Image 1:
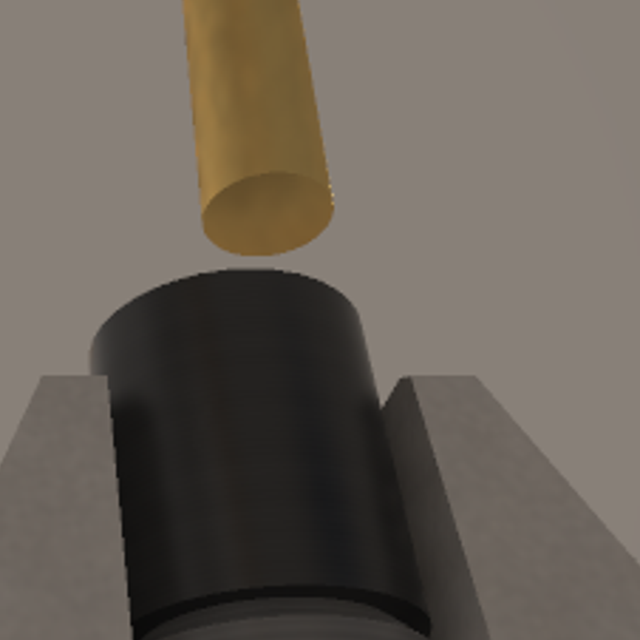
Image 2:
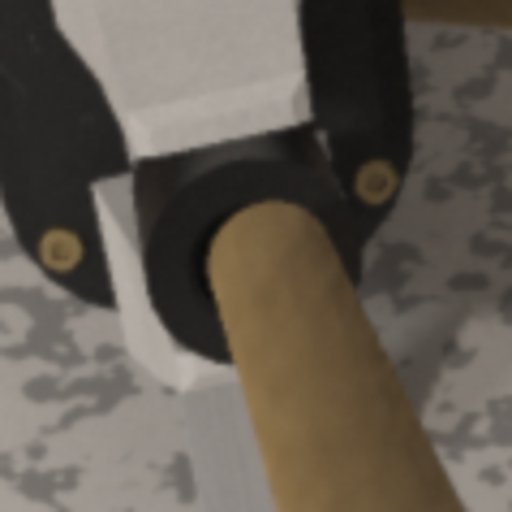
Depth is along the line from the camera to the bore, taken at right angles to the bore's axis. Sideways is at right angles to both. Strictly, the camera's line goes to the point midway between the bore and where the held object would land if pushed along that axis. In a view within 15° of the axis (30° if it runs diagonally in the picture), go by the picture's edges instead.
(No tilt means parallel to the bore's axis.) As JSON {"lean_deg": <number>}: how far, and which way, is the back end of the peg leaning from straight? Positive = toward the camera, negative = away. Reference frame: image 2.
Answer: {"lean_deg": 2}
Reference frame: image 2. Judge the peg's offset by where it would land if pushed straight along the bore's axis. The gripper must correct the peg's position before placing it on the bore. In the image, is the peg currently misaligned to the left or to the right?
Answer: To the right
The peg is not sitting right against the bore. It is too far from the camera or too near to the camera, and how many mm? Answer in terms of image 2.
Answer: Too near to the camera, by 4 mm.
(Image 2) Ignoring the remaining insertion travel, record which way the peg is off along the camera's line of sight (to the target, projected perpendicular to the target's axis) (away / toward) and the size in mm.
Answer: Toward, 4 mm
